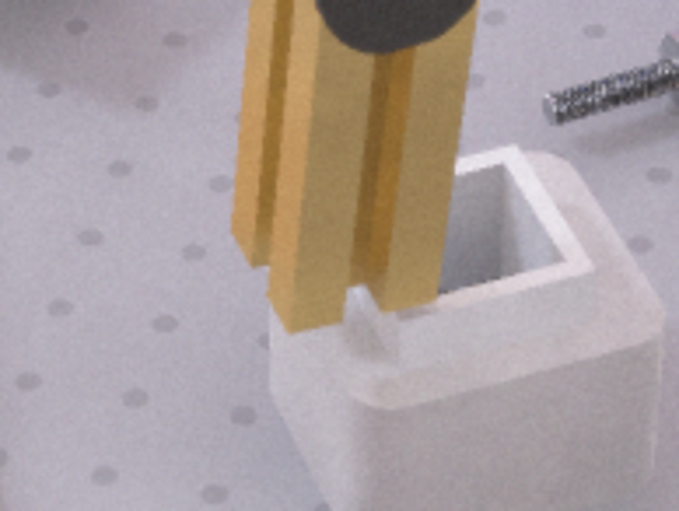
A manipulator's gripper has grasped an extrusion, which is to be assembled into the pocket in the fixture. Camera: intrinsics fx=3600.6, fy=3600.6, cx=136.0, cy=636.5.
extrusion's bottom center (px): (332, 266)
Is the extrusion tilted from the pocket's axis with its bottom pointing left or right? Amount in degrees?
left, 5°
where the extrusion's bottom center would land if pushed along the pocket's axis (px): (332, 281)
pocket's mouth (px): (459, 231)
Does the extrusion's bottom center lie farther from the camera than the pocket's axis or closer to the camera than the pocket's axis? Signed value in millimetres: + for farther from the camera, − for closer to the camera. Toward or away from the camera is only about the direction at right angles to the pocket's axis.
-10
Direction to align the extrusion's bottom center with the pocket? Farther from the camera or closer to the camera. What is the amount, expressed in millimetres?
farther, 10 mm
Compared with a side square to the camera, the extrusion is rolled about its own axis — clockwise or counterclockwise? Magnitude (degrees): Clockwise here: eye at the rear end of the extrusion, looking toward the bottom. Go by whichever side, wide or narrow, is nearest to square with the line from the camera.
counterclockwise, 26°
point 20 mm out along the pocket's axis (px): (462, 109)
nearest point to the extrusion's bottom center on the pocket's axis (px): (459, 215)
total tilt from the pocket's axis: 5°
